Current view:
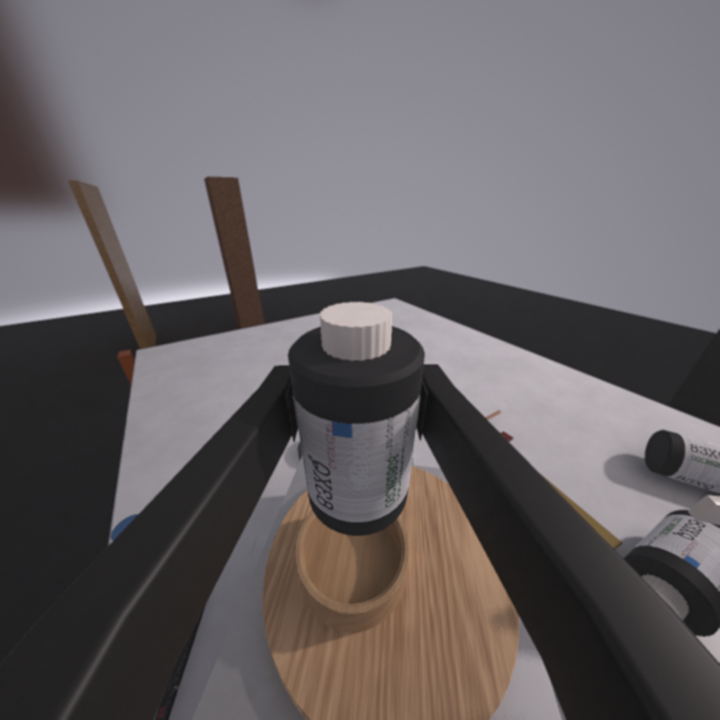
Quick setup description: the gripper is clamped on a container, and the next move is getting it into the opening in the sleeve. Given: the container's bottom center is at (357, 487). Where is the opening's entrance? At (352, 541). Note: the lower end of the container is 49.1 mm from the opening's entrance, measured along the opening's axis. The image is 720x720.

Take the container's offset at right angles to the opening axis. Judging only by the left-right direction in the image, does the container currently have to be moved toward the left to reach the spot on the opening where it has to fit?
Yes
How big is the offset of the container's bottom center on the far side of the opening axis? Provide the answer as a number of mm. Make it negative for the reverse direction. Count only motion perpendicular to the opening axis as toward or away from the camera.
+0.4
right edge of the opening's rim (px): (401, 539)
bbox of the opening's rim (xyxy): [303, 496, 401, 602]
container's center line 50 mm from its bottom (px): (357, 411)
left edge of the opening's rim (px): (303, 543)
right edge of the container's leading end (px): (402, 486)
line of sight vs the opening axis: 28 degrees
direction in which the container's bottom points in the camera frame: [0.00, 0.87, 0.49]
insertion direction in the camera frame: [0.00, 0.87, 0.49]
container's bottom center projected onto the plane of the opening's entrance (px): (358, 540)
